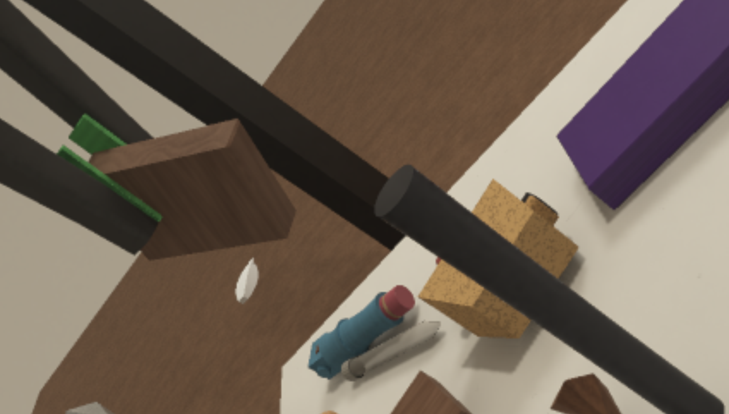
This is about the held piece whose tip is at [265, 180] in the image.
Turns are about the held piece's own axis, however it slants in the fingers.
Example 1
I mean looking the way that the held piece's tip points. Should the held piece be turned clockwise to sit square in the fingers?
no
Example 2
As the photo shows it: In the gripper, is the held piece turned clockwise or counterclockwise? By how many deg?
counterclockwise, 5°
